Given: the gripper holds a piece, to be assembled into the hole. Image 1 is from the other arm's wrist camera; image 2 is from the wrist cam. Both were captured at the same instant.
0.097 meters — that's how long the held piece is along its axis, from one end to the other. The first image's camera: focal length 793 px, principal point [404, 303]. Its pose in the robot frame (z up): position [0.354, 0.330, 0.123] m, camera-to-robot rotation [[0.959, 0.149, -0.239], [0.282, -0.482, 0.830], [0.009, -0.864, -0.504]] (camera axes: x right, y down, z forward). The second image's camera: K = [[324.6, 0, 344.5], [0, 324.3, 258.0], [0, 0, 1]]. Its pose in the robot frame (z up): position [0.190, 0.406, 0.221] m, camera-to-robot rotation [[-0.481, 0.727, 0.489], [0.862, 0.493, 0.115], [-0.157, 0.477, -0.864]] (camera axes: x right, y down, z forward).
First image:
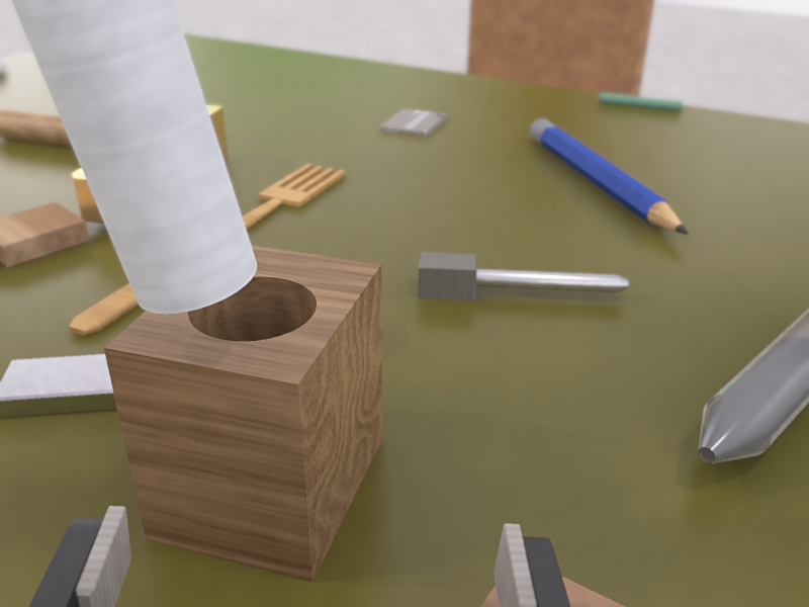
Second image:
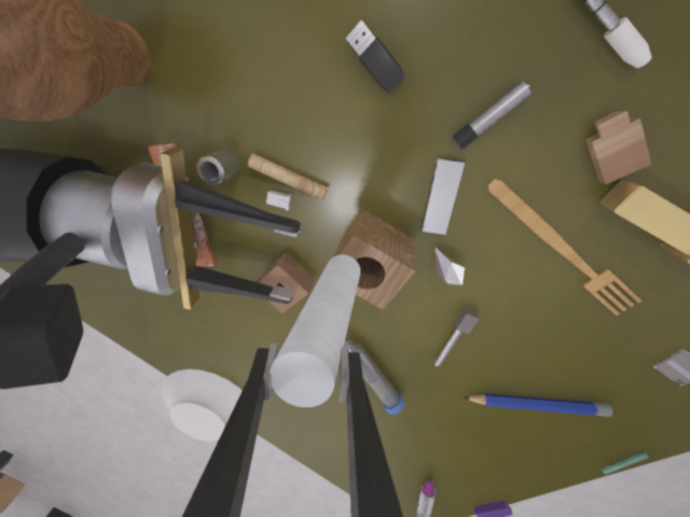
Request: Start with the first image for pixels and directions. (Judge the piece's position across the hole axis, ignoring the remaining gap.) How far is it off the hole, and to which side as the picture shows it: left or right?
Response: 8.9 mm to the left
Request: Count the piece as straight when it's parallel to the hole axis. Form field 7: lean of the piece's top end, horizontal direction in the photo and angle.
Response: Left, 11°
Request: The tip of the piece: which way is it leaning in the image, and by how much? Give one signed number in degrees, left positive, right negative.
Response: -11°
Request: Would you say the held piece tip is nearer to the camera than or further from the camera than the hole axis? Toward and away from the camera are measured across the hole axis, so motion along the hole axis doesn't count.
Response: Nearer
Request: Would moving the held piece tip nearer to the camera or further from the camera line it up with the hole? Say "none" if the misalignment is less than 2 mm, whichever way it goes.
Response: Further
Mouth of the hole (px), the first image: [253, 306]
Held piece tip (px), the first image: [197, 280]
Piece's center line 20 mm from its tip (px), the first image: [155, 167]
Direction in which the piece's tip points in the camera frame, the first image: [0.18, 0.84, 0.51]
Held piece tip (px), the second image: [343, 271]
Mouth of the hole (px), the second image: [366, 273]
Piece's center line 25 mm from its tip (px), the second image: [336, 287]
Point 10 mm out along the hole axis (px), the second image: [364, 282]
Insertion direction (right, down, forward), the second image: [0.16, -0.48, 0.86]
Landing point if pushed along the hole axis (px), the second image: [346, 260]
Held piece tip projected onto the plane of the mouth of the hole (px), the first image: [207, 348]
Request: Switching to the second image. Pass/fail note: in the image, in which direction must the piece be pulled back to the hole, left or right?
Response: Right
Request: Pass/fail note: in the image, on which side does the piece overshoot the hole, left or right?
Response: Left
